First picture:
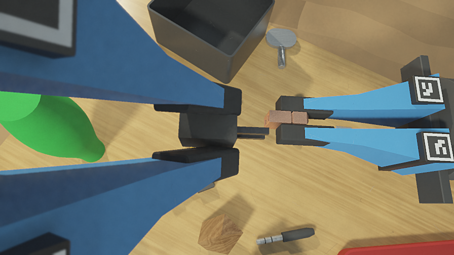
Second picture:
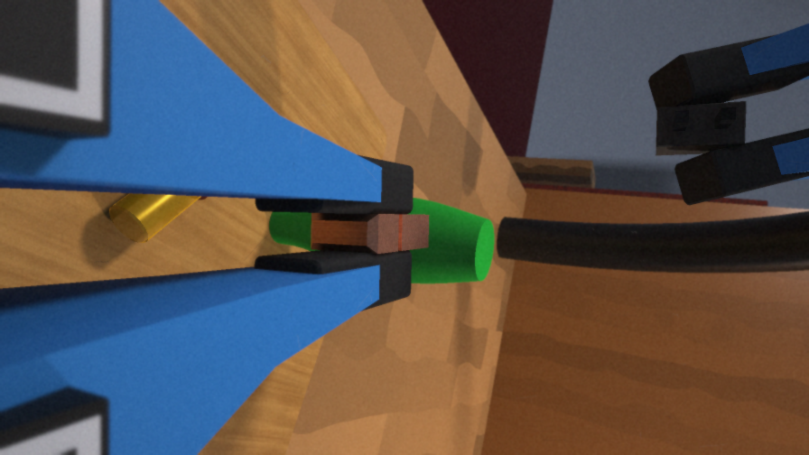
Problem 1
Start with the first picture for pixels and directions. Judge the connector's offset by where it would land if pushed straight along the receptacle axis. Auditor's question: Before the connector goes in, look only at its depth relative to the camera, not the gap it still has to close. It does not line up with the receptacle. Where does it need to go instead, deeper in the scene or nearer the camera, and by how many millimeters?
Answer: Deeper in the scene, 65.5 mm
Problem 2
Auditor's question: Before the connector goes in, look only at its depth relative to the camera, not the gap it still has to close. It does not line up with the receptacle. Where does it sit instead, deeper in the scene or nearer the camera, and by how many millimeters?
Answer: Nearer the camera, 65.5 mm
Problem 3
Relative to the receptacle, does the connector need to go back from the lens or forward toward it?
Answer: Back from the lens, 65.5 mm.
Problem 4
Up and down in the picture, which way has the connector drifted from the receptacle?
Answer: Down
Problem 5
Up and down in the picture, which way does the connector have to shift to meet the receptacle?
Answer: Up
